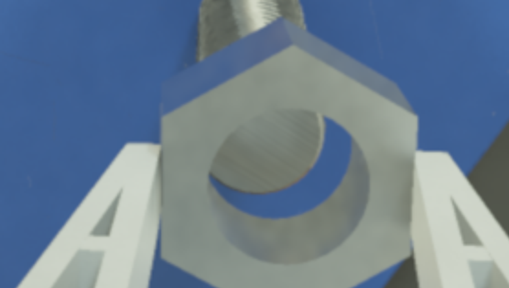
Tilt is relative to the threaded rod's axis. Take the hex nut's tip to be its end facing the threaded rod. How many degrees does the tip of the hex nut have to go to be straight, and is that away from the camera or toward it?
3°, toward the camera
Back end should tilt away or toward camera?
away
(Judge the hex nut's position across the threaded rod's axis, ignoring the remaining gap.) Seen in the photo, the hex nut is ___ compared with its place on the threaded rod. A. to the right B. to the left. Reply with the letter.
A
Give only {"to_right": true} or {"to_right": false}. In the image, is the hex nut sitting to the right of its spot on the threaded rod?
{"to_right": true}
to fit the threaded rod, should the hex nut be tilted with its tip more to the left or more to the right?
right
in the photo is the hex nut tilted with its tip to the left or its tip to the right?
left
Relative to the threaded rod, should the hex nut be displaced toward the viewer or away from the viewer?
Away from the viewer
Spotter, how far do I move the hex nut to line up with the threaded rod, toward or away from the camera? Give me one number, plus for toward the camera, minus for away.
-2.2 mm
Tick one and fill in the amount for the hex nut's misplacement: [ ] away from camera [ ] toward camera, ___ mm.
Toward camera, 2.2 mm
